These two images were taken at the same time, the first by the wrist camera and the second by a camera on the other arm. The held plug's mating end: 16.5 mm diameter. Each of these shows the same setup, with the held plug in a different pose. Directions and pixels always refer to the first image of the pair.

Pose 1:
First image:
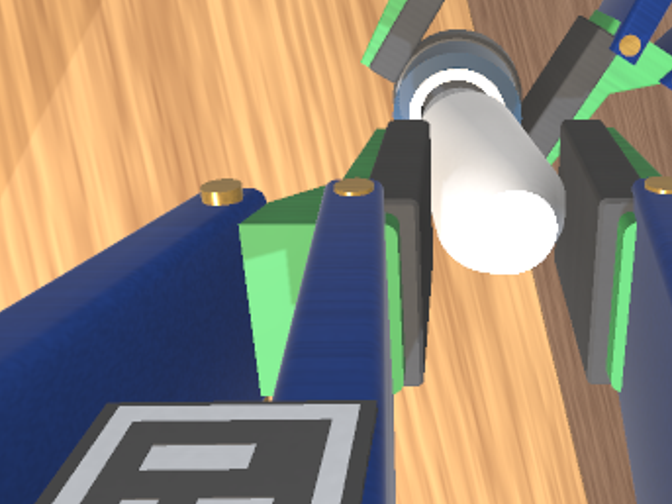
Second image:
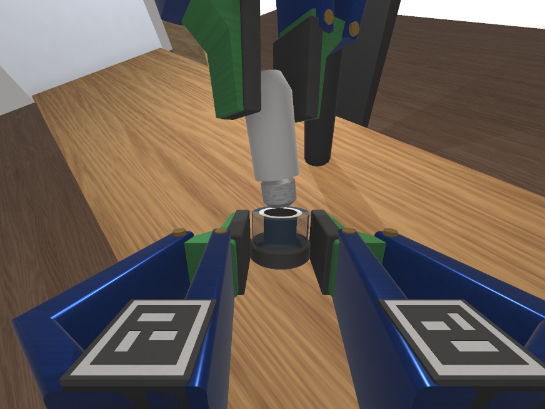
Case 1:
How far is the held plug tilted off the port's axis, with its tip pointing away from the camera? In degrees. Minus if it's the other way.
-1

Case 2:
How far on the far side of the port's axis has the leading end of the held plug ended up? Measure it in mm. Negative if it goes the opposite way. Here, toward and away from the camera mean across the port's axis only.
0.0

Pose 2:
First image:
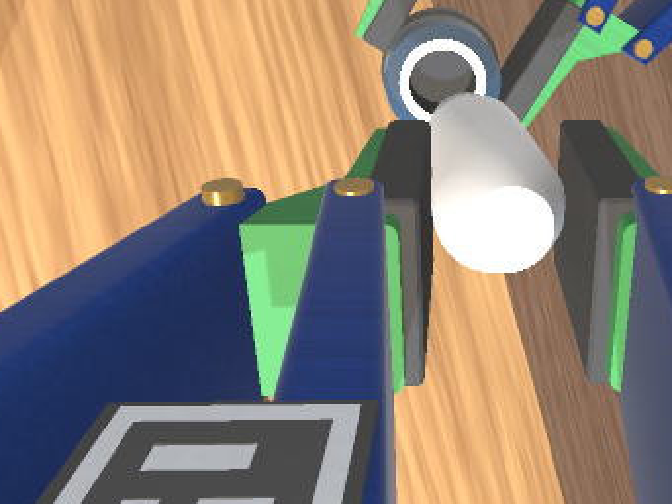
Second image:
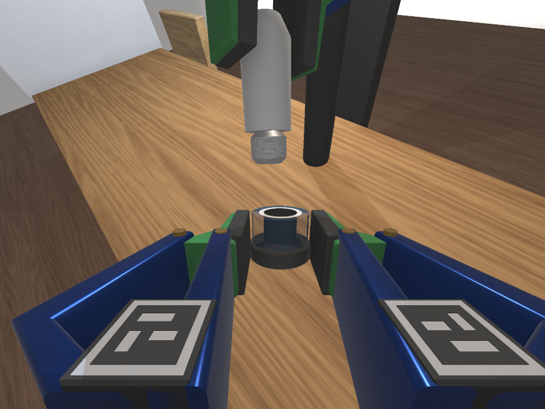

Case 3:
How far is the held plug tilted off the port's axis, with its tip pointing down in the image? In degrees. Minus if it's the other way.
0

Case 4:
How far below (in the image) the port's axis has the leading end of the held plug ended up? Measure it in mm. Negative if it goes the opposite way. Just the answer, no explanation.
4.5
